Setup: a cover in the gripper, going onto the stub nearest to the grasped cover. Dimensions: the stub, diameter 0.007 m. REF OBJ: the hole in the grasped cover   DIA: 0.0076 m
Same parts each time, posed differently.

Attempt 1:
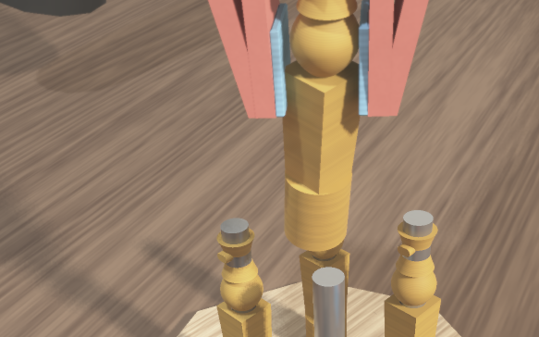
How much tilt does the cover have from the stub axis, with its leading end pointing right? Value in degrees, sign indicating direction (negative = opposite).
-4
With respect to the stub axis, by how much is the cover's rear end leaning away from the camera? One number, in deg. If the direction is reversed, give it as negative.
-11
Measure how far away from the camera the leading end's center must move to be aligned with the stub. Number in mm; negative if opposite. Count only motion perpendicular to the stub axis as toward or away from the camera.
-0.2

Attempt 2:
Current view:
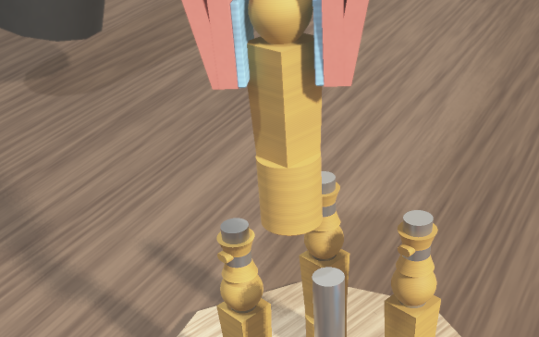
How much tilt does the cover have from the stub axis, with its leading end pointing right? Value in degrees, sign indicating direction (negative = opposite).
0
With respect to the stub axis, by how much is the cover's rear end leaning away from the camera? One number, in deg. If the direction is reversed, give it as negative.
2
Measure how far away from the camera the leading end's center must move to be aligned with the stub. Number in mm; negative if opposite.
-2.4

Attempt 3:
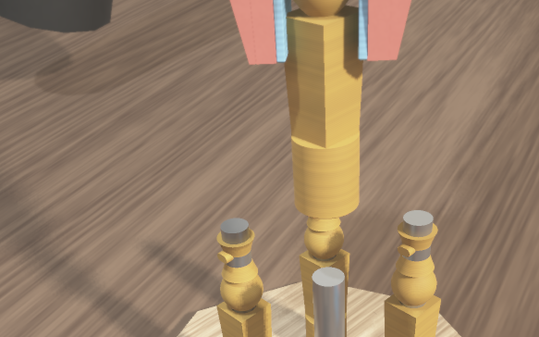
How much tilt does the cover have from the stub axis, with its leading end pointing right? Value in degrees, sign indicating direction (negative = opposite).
0
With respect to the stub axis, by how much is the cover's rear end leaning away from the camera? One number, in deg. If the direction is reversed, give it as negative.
0
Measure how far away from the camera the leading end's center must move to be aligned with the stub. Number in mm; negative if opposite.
0.0

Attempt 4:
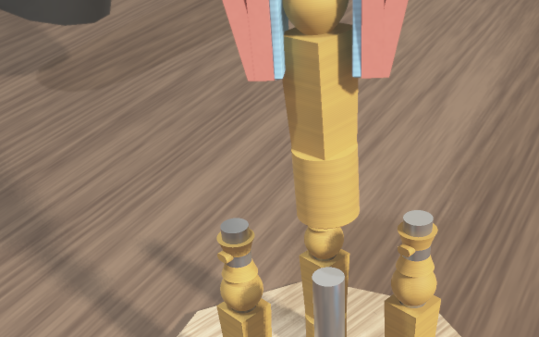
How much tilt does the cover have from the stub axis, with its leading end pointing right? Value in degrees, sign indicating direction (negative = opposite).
2
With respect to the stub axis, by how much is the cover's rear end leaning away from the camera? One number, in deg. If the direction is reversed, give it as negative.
1
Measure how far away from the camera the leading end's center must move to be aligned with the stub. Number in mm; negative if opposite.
-2.2

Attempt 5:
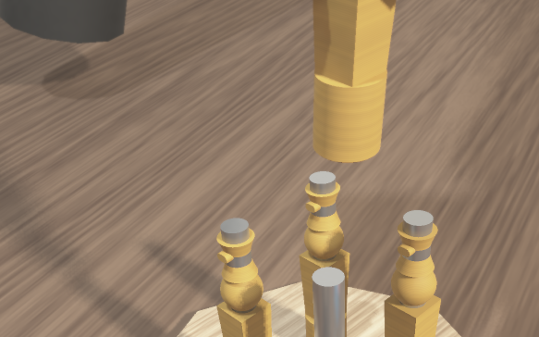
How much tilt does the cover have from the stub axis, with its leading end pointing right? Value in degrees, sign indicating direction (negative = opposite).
-3
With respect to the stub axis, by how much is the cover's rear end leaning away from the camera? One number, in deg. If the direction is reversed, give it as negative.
-4
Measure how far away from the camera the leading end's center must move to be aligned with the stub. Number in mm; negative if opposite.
-1.5
